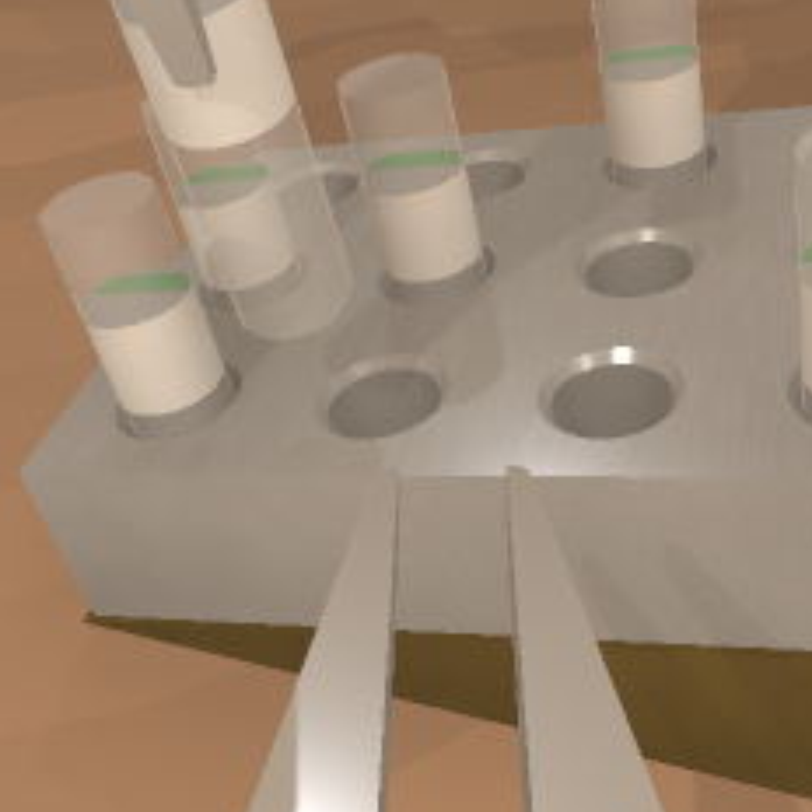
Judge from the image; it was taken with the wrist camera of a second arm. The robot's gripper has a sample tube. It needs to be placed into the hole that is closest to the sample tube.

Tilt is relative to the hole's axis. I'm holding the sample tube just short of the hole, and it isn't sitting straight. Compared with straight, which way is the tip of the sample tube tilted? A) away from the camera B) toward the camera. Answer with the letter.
A
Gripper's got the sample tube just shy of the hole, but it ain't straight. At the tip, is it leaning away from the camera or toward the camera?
Away
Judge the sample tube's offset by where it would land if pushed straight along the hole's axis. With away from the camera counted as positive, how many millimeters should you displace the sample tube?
-3.5 mm
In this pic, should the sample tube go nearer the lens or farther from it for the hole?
Nearer
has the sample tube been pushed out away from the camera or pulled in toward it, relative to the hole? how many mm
pushed out away from the camera, 3.5 mm
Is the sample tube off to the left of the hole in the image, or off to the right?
It's off to the left.
